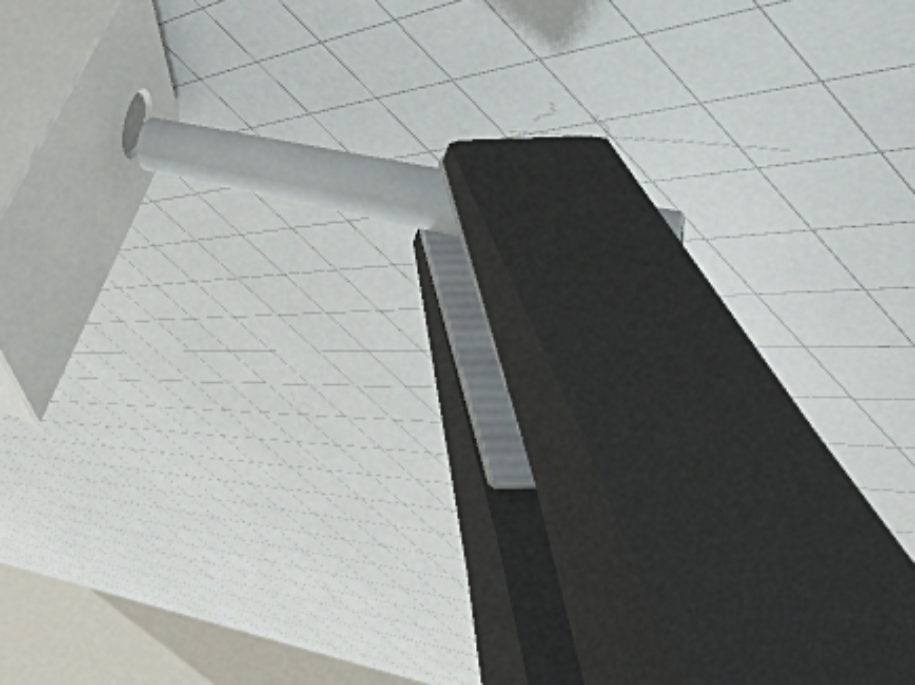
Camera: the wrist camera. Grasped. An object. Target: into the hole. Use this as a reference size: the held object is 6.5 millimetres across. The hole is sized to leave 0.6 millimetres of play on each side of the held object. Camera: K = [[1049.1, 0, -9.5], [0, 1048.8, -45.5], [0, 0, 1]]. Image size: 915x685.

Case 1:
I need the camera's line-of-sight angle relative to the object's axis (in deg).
63 deg
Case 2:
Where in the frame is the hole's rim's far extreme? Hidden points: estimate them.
(147, 126)
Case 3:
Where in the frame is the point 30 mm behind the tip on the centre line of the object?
(401, 192)
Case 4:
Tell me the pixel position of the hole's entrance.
(137, 123)
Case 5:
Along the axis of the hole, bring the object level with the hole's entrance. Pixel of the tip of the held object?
(127, 137)
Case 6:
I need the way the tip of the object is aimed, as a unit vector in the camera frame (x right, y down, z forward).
[-0.79, -0.06, 0.60]
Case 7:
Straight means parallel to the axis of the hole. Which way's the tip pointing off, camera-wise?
Away from the camera.
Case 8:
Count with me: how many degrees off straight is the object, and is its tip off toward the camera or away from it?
7 degrees, away from the camera.
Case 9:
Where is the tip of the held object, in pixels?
(150, 143)
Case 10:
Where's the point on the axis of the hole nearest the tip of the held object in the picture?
(159, 129)
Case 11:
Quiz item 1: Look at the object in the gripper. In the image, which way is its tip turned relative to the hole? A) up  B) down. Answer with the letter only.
B
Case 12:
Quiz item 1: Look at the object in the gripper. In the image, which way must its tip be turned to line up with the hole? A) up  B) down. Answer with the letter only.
A
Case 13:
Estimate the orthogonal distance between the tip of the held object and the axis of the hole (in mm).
3.0 mm
